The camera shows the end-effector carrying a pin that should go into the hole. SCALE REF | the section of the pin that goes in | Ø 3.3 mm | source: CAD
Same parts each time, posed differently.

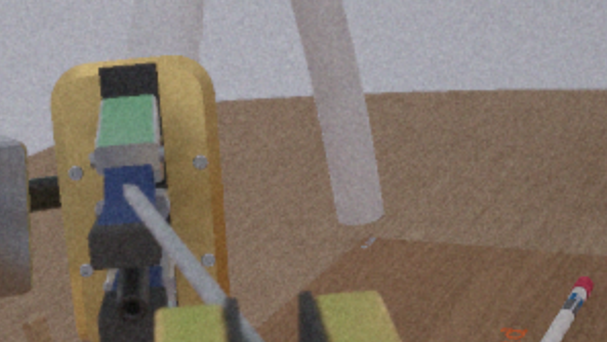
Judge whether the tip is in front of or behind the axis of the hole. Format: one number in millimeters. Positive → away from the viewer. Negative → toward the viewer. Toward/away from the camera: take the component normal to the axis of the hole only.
-31.2
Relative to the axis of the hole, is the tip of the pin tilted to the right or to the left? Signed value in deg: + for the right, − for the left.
-17
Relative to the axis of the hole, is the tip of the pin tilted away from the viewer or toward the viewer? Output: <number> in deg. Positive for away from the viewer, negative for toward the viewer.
3
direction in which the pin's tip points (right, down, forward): [-0.29, -0.42, 0.86]

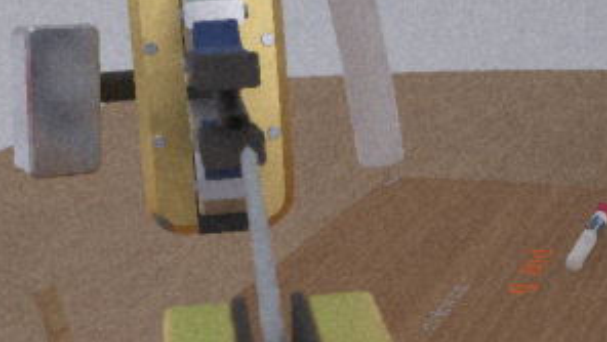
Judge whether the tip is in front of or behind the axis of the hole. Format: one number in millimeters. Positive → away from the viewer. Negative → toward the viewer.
-5.1
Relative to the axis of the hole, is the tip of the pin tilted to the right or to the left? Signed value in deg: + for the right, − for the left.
3
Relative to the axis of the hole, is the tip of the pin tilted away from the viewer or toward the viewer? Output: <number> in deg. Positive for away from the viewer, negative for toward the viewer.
-3
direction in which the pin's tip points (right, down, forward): [0.04, -0.53, 0.84]

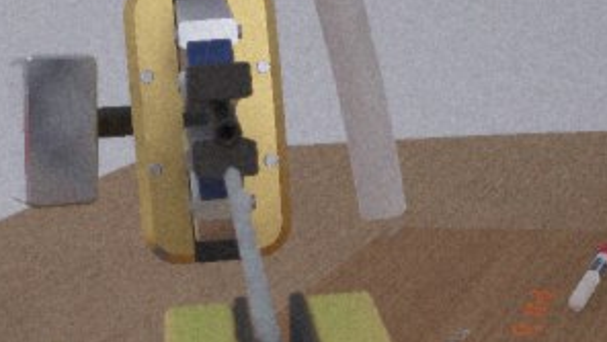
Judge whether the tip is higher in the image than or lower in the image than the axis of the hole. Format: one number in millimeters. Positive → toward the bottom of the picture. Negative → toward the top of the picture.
0.1
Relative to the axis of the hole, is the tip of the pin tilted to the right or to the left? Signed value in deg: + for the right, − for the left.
0
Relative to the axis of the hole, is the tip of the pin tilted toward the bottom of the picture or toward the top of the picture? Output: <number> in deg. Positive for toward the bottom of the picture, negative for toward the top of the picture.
-5
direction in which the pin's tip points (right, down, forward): [0.00, -0.47, 0.88]
